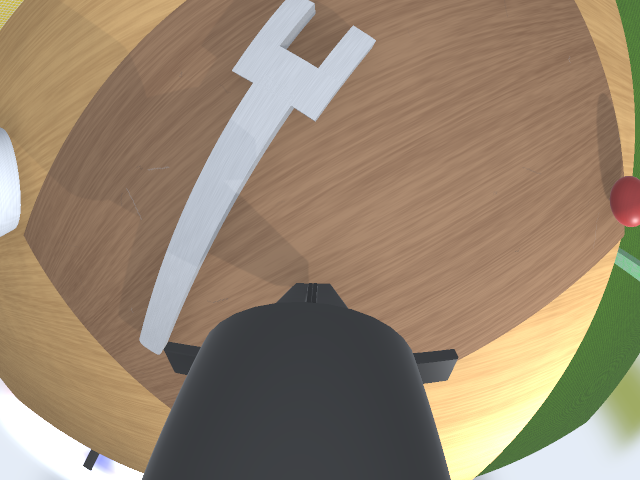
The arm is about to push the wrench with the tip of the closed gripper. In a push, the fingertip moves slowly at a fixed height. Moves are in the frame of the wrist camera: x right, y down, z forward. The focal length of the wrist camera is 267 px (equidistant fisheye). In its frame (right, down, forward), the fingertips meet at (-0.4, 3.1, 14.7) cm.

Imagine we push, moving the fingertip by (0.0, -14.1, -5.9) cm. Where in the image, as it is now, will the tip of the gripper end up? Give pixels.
(312, 0)

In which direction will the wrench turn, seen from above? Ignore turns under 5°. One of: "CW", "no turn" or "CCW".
CCW
